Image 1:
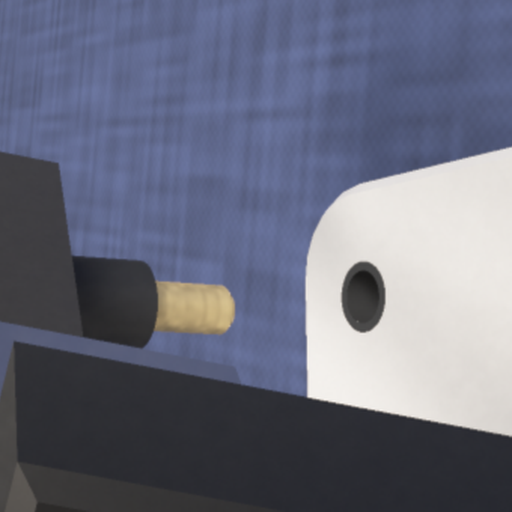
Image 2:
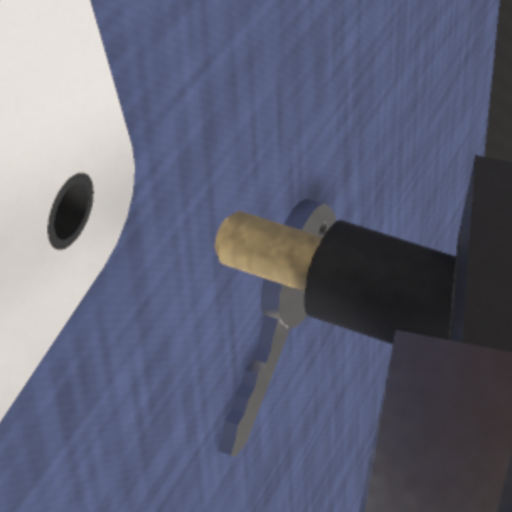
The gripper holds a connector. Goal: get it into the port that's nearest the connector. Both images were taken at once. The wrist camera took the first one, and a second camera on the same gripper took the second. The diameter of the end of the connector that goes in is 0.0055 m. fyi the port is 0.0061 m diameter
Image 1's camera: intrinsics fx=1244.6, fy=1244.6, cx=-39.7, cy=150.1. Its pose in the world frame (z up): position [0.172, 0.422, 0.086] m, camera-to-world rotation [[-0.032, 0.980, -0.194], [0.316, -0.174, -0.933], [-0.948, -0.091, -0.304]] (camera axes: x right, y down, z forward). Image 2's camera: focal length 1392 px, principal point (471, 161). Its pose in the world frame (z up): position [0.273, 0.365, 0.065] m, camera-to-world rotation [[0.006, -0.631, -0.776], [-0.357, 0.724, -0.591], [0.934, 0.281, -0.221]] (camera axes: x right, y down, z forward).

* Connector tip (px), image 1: (226, 310)
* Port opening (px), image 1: (363, 296)
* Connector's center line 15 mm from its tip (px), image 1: (104, 303)
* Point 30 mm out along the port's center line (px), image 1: (127, 281)
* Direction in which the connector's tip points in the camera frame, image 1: [0.95, 0.09, 0.30]
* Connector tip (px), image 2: (224, 235)
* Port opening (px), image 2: (70, 211)
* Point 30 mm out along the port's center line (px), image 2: (339, 300)
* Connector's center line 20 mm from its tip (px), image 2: (412, 296)
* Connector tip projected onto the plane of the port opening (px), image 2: (73, 185)
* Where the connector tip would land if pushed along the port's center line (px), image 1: (355, 317)
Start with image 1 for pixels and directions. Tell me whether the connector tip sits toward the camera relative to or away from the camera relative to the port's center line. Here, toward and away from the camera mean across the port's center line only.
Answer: Away
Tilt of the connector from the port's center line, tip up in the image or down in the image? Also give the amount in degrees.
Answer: 0.0°
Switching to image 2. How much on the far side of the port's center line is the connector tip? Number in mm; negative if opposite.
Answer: -1.3
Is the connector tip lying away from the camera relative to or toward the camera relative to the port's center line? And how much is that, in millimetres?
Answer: Toward, 1.3 mm
